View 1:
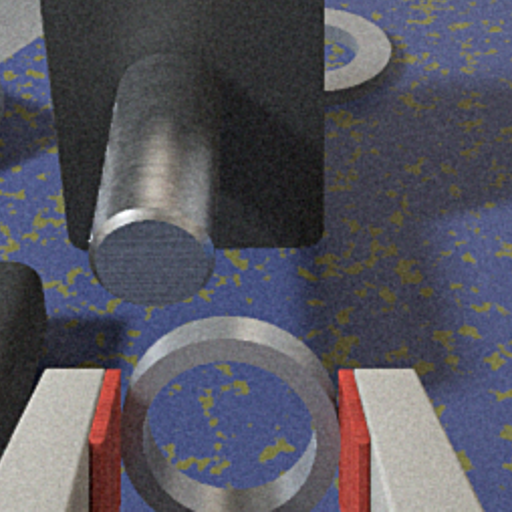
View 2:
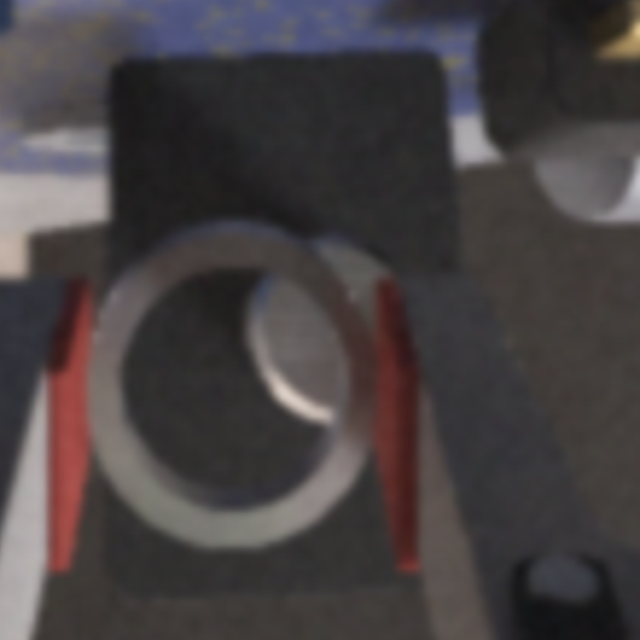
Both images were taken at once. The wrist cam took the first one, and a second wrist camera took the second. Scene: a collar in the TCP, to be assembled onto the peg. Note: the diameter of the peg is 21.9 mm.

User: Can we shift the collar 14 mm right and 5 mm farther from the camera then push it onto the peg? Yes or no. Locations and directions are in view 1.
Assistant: No. That move goes the wrong way. Tilt the collar's tail end 3° right and 15° farther from the camera, pivoting on its leading end. Move the collar 14 mm left and 5 mm farther from the camera. Then slide it straight on.

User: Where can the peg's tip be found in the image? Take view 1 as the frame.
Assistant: (151, 264)

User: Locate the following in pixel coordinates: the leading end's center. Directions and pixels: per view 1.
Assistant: (231, 413)

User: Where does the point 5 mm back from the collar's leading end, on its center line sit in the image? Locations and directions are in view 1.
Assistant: (229, 436)

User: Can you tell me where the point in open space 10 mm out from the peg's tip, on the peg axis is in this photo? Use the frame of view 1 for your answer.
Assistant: (146, 308)

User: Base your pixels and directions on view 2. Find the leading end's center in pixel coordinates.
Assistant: (231, 369)

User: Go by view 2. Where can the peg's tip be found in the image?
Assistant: (337, 327)

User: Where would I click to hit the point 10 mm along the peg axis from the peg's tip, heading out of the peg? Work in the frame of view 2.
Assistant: (343, 327)

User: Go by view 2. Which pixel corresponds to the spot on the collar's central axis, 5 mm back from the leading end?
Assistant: (233, 385)

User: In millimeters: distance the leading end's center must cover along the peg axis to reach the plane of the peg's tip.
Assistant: 34 mm

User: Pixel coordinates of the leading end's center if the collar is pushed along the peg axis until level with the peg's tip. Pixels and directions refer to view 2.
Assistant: (227, 361)

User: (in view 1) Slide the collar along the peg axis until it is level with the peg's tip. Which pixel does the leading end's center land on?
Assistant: (233, 246)

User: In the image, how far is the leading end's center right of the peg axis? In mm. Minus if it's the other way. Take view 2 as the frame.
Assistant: -14

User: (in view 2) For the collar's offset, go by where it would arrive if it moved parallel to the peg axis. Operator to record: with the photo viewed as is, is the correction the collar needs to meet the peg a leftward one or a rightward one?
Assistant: Rightward
